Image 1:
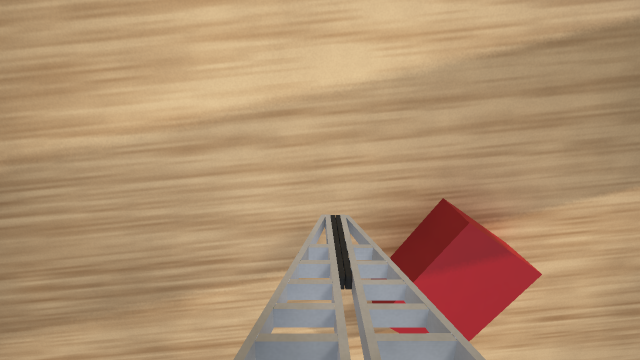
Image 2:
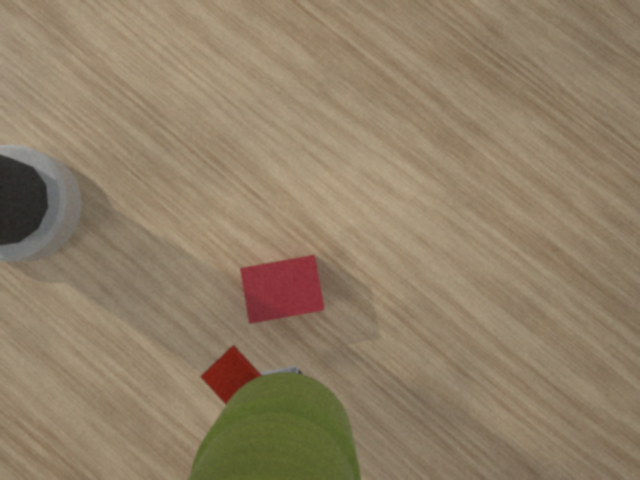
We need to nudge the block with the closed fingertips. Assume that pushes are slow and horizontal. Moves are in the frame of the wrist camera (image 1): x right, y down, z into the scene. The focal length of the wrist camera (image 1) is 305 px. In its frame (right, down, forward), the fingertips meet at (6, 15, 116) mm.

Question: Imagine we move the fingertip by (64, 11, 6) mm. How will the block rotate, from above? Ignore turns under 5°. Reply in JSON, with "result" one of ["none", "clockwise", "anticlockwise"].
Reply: {"result": "clockwise"}

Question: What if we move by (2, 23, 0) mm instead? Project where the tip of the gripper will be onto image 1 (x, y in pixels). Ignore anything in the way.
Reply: (340, 280)
